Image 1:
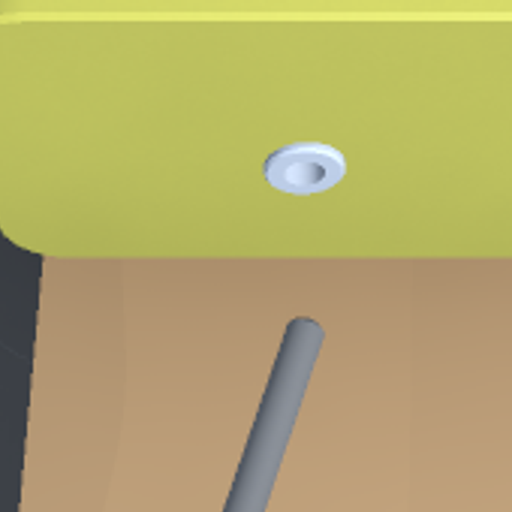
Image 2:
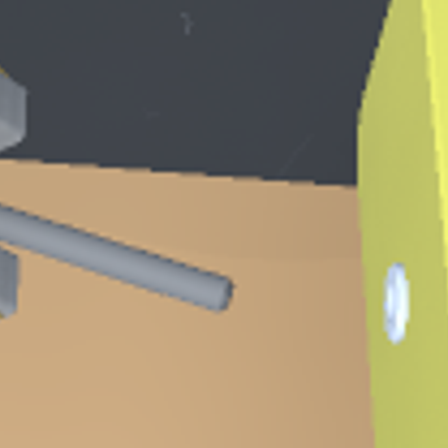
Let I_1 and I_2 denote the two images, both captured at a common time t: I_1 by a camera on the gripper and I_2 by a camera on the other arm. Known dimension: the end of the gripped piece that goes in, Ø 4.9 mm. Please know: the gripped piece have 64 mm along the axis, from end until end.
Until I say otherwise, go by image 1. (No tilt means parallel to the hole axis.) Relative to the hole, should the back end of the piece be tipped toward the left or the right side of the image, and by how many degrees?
Toward the right side, 19 degrees
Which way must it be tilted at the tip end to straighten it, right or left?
left
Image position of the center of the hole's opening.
x=304, y=173
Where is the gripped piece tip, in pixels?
x=308, y=323
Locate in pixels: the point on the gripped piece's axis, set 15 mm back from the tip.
x=271, y=429
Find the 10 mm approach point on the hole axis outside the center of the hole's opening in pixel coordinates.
x=306, y=242
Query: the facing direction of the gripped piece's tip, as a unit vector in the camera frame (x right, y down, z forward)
[0.32, -0.92, 0.22]
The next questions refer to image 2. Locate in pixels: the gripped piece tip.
x=230, y=297
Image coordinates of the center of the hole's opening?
x=390, y=302
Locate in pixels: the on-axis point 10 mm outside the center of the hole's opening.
x=315, y=300
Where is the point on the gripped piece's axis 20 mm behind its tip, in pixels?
x=89, y=251
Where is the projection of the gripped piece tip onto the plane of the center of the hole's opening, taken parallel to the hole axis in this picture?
x=390, y=302
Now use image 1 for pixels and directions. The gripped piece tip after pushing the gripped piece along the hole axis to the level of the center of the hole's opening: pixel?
x=304, y=173
